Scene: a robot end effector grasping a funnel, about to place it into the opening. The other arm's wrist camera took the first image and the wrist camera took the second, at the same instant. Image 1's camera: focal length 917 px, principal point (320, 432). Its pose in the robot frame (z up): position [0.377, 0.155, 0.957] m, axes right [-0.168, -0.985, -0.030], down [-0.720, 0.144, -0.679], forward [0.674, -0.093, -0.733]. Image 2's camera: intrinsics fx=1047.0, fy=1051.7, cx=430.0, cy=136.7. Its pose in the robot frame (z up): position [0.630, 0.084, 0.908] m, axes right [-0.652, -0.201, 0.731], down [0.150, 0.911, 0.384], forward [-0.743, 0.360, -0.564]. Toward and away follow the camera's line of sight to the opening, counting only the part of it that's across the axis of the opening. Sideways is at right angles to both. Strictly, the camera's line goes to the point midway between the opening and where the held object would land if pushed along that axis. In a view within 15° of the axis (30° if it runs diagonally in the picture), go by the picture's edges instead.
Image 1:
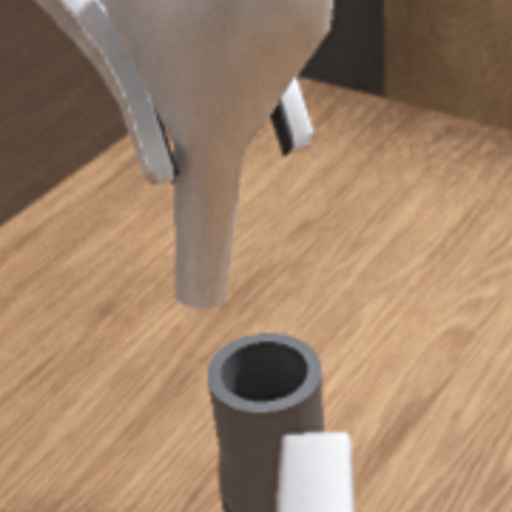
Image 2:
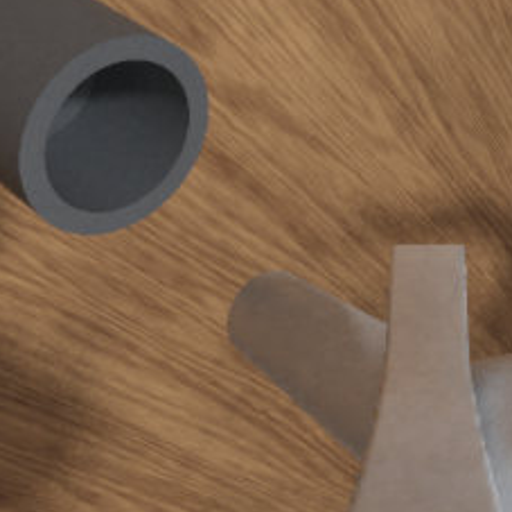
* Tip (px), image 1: (200, 296)
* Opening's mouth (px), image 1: (264, 370)
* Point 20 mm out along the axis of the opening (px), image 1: (258, 310)
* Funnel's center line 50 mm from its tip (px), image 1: (213, 71)
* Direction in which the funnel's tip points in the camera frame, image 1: [-0.13, 0.82, 0.56]
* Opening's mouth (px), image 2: (120, 137)
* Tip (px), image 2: (268, 314)
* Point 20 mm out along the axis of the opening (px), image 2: (209, 198)
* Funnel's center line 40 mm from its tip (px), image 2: (468, 454)
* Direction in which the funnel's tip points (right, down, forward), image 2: [-0.62, -0.23, 0.75]
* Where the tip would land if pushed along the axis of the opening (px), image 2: (136, 215)
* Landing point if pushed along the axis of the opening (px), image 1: (215, 388)
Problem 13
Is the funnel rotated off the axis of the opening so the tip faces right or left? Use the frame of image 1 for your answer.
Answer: Left
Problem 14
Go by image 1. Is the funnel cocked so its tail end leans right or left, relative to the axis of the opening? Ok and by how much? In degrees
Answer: Right, 11°
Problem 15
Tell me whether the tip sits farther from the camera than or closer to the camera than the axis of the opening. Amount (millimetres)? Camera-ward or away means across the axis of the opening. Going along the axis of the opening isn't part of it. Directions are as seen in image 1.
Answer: Closer, 4.3 mm
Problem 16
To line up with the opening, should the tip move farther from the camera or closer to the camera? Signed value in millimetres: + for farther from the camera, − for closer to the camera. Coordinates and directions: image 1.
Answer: +4.3
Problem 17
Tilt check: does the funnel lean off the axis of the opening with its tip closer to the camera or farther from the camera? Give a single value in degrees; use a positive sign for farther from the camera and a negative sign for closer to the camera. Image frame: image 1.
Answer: -11
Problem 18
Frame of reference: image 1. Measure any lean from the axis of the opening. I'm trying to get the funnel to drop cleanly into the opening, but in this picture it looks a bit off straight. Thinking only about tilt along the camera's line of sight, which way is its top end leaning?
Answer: Away from the camera
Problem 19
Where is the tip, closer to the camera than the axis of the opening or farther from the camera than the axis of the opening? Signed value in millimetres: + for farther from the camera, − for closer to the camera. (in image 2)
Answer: +11.5
